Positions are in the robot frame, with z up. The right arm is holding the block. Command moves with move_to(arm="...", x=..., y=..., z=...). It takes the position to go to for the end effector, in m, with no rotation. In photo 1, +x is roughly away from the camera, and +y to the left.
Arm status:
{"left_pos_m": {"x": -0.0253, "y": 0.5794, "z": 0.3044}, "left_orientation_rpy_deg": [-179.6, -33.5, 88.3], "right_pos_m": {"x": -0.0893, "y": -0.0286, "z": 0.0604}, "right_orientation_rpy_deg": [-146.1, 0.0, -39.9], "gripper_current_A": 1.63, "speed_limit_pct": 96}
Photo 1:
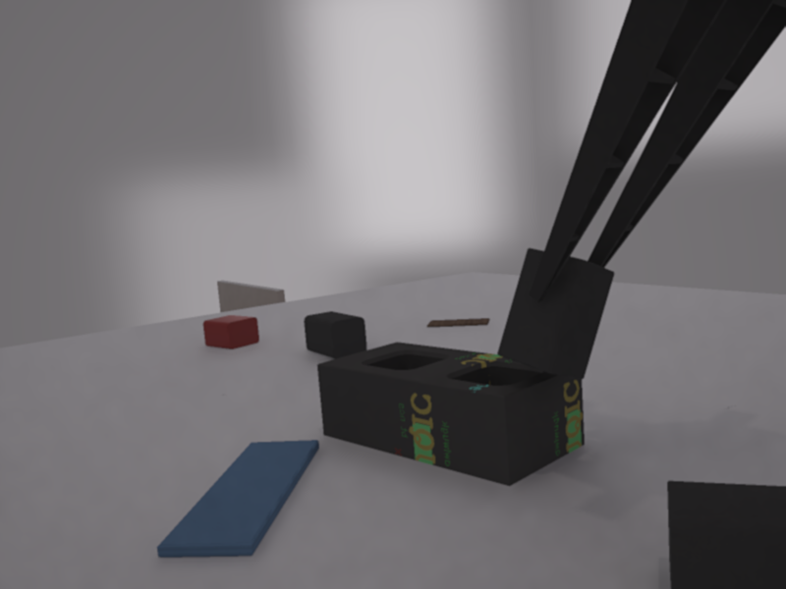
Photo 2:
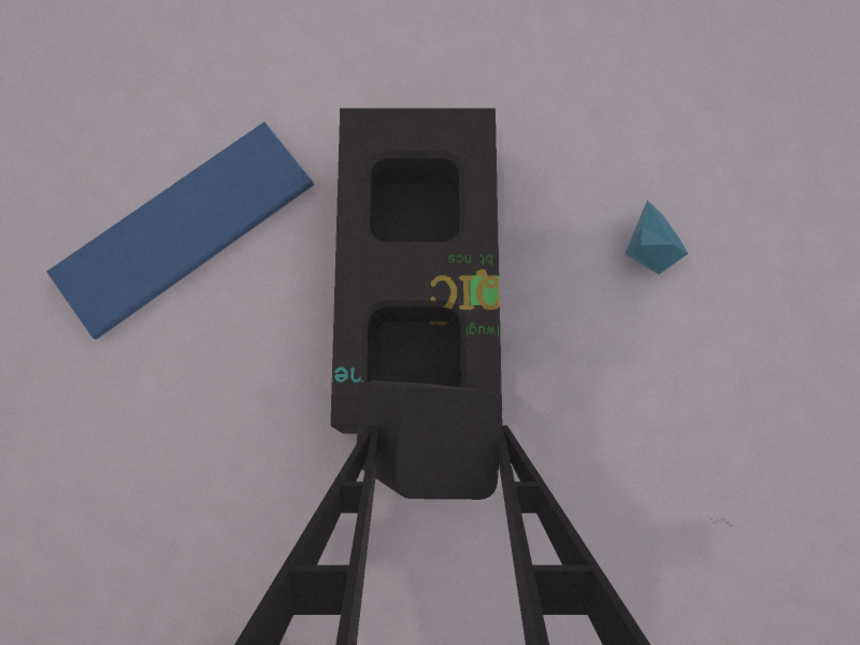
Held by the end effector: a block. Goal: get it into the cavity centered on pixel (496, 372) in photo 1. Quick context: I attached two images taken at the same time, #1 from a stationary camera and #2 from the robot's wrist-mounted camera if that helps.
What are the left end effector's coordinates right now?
{"x": -0.0253, "y": 0.5794, "z": 0.3044}

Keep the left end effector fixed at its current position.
move_to(arm="left", x=-0.0253, y=0.5794, z=0.3044)
